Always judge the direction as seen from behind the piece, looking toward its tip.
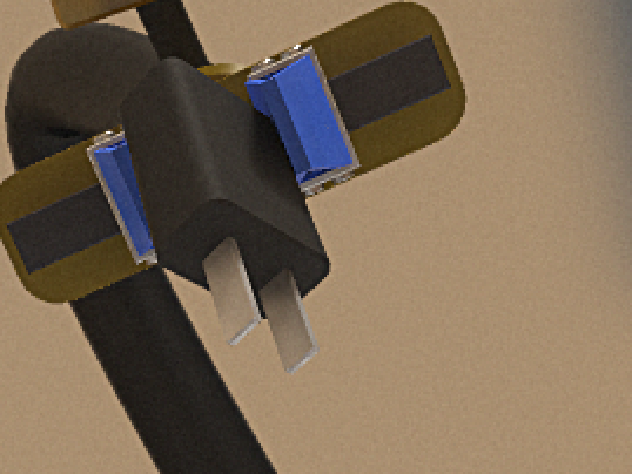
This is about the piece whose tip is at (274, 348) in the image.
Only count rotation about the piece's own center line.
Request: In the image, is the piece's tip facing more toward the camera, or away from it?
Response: toward
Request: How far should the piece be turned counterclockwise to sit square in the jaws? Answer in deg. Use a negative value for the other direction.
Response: 28.4
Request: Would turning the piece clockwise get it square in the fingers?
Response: no
